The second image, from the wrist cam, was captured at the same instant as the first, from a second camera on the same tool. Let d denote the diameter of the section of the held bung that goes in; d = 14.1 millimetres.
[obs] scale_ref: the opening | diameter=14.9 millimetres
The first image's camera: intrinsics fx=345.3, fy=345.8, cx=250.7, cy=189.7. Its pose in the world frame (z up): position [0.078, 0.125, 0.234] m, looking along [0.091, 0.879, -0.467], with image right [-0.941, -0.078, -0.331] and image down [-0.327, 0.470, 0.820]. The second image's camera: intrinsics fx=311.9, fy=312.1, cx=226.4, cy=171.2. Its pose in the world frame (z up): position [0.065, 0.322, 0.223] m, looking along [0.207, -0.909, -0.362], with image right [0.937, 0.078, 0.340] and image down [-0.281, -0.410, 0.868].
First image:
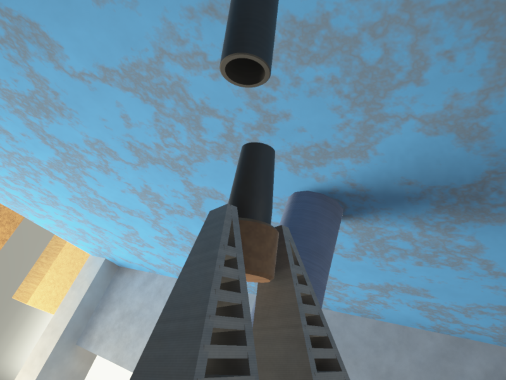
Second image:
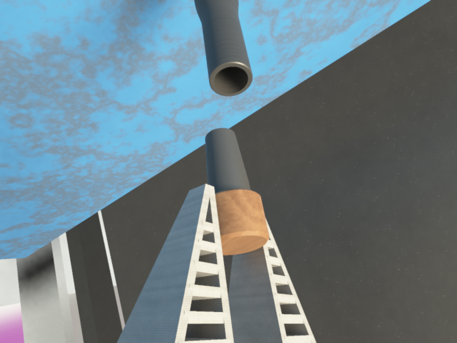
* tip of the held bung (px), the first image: (258, 150)
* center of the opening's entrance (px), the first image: (245, 72)
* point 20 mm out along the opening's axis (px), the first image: (238, 119)
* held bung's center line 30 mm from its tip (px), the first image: (245, 237)
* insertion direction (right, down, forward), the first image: [0.11, -0.93, 0.34]
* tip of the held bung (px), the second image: (220, 137)
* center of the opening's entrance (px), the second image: (231, 80)
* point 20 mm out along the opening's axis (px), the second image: (237, 115)
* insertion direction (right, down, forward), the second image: [-0.12, -0.84, 0.53]
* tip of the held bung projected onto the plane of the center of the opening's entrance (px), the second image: (212, 81)
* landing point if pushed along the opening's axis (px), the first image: (266, 75)
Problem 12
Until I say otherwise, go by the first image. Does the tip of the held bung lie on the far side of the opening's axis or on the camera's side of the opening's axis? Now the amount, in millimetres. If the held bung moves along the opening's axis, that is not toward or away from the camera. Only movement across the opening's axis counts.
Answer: 0.0 mm
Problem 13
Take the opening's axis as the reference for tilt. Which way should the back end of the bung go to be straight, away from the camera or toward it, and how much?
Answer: Away from the camera, 2 degrees.
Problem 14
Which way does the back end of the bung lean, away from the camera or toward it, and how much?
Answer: Toward the camera, 2 degrees.
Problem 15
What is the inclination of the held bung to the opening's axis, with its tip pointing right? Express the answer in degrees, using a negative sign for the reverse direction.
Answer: 2
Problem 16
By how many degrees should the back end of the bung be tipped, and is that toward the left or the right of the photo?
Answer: 2°, toward the right.
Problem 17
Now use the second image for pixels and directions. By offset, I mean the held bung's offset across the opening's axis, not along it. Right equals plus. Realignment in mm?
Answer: 7.9 mm
